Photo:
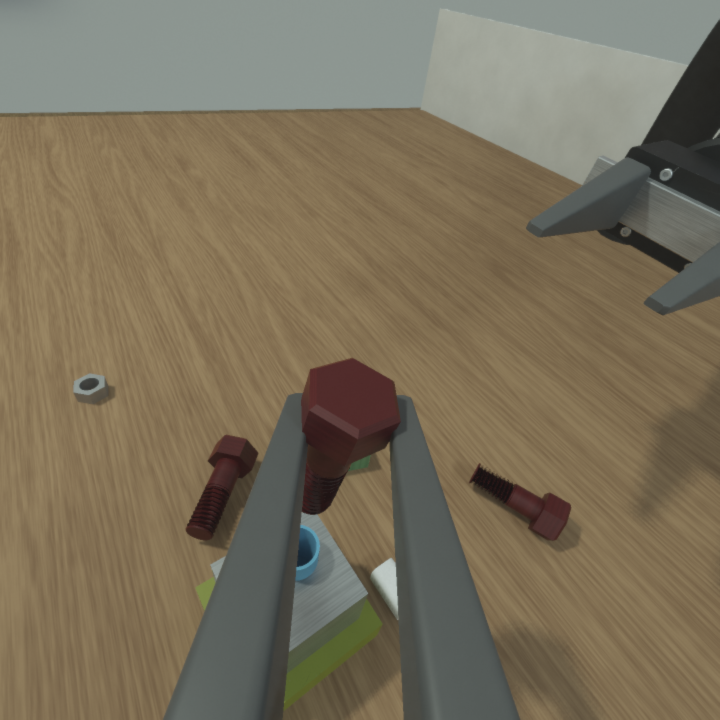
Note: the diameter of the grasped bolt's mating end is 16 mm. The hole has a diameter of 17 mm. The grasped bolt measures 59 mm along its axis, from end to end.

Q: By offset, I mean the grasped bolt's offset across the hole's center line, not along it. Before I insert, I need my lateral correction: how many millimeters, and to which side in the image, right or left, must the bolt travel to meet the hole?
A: 4 mm, left
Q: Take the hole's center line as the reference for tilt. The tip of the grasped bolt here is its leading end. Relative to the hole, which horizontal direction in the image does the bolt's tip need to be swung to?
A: Right
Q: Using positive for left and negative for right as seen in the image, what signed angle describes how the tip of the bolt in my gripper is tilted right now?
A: 9.4°
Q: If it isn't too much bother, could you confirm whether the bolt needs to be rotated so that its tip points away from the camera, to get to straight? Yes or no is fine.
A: No
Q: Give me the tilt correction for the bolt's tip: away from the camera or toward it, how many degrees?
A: Toward the camera, 1.8°
